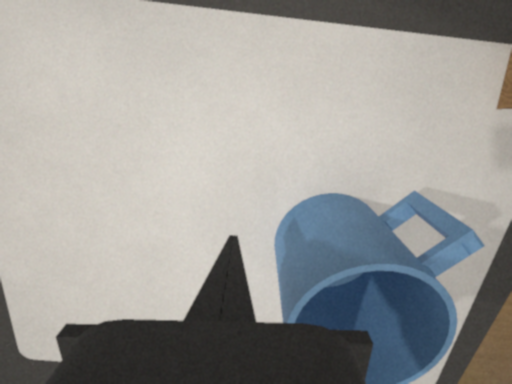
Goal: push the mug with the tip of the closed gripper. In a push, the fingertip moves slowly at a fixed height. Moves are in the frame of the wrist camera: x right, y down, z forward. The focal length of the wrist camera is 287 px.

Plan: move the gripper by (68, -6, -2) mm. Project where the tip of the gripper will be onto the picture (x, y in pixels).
(360, 233)

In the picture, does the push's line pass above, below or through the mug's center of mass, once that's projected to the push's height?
Above it

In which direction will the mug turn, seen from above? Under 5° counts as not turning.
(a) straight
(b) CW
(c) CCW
b

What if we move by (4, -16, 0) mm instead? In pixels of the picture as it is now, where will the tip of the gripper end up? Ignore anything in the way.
(241, 215)

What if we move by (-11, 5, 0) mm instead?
(213, 253)

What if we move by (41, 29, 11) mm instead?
(304, 289)

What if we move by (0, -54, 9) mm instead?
(234, 147)
